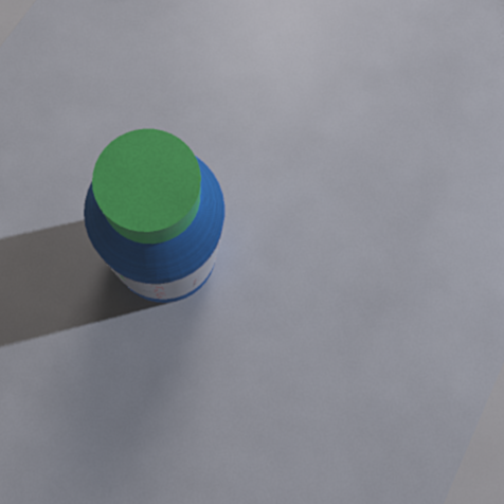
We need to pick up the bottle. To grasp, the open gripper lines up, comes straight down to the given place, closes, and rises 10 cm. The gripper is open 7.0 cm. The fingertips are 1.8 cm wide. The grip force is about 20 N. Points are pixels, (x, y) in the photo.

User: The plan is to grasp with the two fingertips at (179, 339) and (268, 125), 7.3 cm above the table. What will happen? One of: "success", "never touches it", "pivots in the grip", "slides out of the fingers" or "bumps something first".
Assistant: slides out of the fingers
